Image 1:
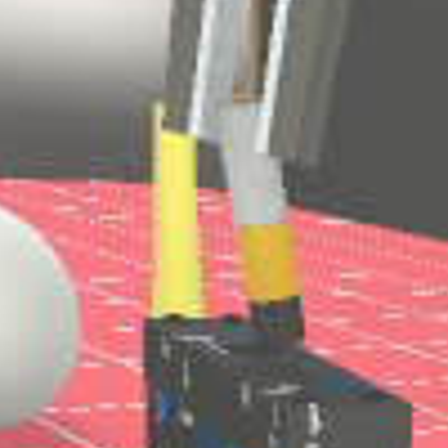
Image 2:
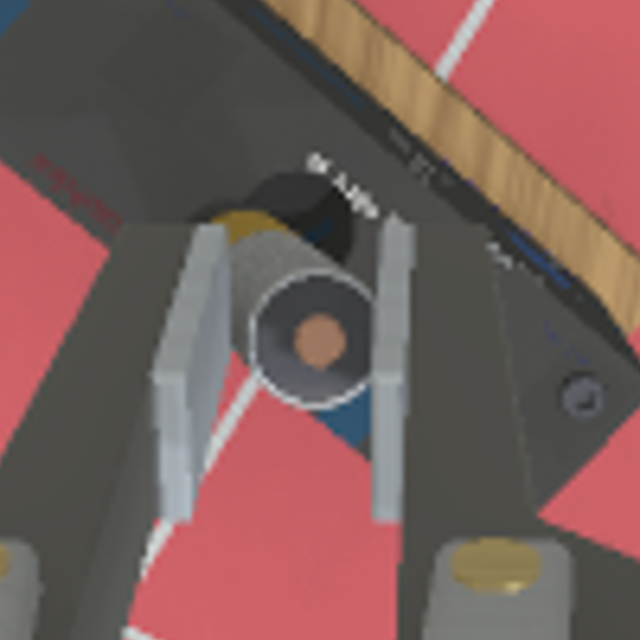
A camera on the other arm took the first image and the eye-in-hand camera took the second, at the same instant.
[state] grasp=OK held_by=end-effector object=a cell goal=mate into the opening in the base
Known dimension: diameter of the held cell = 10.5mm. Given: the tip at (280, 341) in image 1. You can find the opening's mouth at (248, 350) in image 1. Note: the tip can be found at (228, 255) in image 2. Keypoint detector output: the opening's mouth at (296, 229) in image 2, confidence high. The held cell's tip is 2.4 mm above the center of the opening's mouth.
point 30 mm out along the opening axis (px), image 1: (249, 191)
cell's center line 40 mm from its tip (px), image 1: (245, 125)
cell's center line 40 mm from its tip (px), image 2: (307, 330)
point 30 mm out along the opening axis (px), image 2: (313, 325)
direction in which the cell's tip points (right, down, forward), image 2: [-0.25, -0.14, 0.96]
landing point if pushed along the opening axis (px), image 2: (228, 248)
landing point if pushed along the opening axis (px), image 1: (280, 353)
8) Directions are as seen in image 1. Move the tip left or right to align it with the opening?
left
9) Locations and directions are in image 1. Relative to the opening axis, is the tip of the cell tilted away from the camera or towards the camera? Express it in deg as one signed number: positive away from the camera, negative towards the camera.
2.9
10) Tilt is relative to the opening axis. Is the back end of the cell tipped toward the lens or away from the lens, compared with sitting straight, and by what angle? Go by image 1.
Toward the lens, 2.9°
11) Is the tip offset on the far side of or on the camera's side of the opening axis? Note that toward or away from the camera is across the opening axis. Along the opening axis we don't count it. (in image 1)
camera's side
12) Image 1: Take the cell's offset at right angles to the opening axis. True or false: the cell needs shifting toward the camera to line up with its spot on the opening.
False
